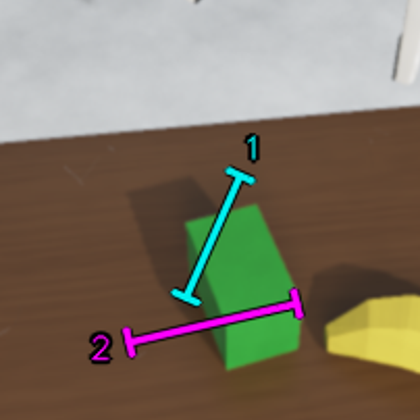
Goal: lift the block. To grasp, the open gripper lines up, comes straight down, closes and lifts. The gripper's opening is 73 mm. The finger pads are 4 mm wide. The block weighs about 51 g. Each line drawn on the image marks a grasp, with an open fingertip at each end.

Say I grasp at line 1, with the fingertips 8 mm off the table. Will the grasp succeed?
No.
